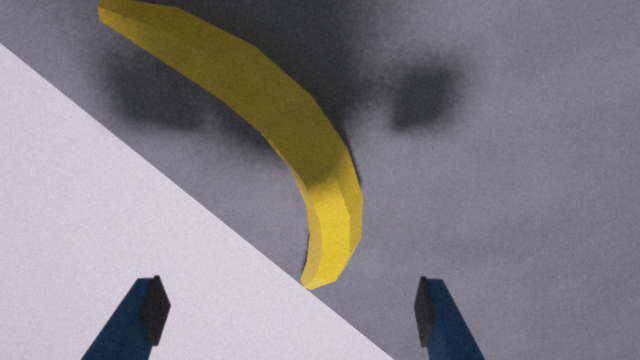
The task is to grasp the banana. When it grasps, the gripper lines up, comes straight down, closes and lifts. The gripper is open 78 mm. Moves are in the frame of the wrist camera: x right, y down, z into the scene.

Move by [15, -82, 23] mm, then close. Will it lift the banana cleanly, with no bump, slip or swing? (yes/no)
no

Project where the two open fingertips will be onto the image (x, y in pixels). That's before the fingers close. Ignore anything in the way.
[230, 51] and [443, 51]

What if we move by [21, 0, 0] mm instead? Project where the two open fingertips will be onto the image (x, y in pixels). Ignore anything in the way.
[232, 290] and [483, 291]

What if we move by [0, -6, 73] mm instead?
[221, 238] and [381, 238]

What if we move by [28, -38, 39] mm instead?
[271, 170] and [464, 170]

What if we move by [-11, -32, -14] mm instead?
[108, 188] and [389, 188]

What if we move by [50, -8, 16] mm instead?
[326, 254] and [551, 255]

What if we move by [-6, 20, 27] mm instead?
[175, 324] and [383, 325]

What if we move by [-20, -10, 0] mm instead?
[103, 258] and [353, 258]
